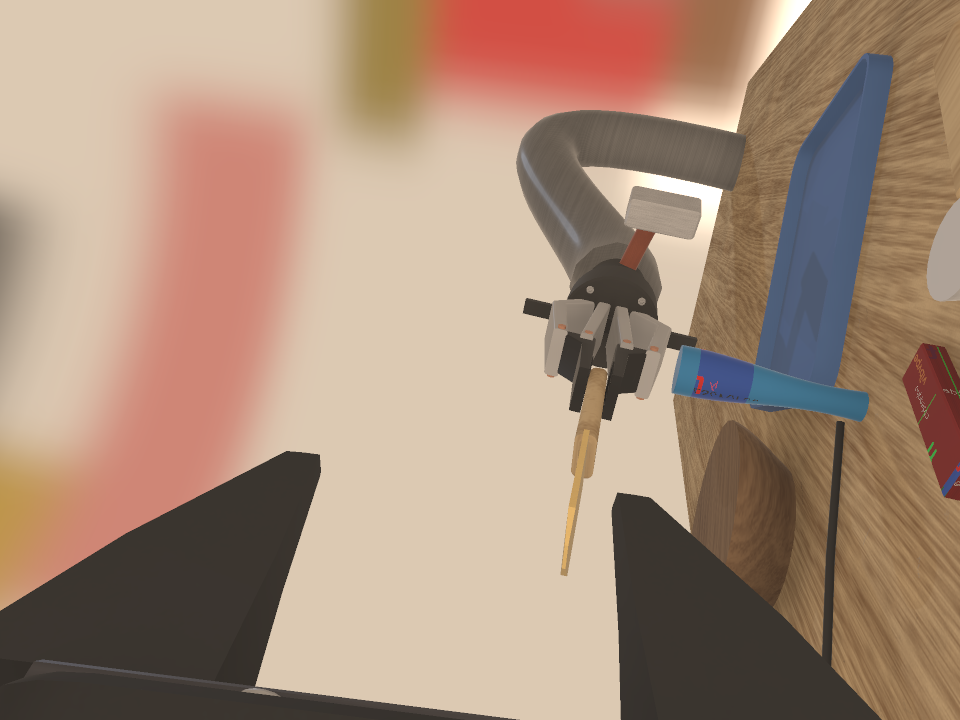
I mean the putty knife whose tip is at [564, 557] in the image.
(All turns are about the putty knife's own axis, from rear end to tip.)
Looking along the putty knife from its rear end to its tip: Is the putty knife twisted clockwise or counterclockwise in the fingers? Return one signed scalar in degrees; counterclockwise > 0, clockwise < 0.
-7
